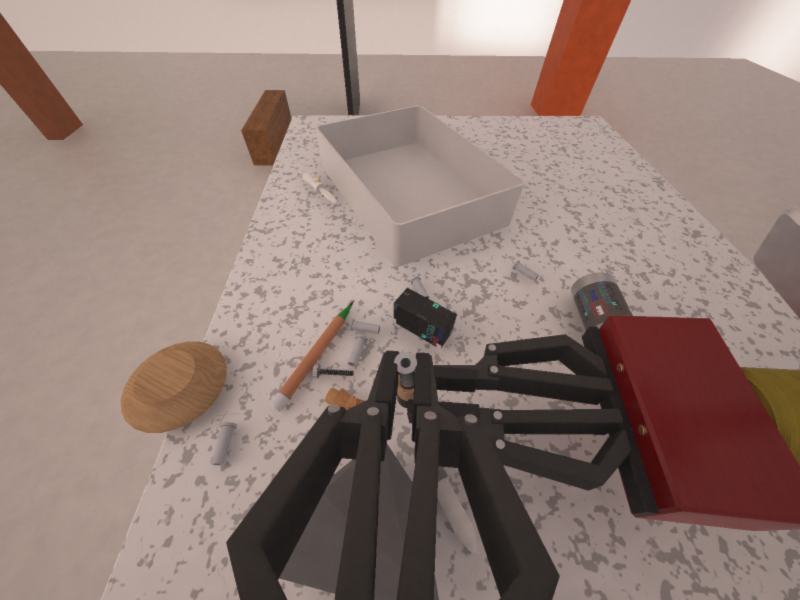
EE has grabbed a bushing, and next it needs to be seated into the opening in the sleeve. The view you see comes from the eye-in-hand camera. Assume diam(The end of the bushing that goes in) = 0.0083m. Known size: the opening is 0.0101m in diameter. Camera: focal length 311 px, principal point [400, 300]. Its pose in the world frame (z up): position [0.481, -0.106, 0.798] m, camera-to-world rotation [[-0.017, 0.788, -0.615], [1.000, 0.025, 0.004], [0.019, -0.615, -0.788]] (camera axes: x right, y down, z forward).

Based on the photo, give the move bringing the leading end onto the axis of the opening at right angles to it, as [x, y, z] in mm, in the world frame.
[-2.0, 0.5, 0.0]
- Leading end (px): [408, 379]
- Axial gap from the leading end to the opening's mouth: 6 mm
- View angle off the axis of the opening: 24°
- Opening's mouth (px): [408, 380]
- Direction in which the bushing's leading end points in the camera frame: [0.07, 0.53, 0.85]
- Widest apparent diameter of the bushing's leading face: 15 px
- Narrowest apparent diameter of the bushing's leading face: 14 px
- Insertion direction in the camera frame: [0.01, 0.62, 0.79]
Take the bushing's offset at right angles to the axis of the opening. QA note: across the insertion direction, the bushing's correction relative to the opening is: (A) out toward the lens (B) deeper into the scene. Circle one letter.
B
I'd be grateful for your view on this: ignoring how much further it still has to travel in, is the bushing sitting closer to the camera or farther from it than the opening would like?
closer
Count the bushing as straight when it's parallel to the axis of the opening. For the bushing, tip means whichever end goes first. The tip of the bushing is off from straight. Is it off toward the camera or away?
away
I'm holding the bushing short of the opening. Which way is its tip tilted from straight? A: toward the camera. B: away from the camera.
B
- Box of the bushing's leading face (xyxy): [400, 372, 415, 387]
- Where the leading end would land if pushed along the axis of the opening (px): [407, 384]
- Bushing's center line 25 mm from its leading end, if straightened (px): [408, 359]
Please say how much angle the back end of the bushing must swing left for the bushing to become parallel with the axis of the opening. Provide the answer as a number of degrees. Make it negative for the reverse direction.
-3
